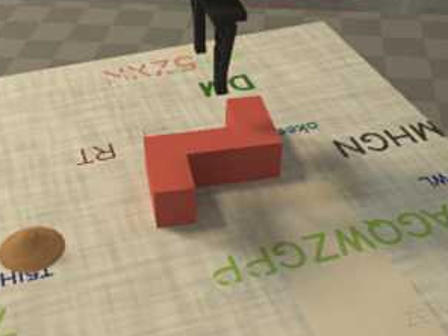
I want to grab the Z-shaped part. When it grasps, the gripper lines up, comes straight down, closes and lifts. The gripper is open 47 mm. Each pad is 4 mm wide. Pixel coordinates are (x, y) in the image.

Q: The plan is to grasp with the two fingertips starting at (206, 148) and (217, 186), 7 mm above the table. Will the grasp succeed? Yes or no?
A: Yes
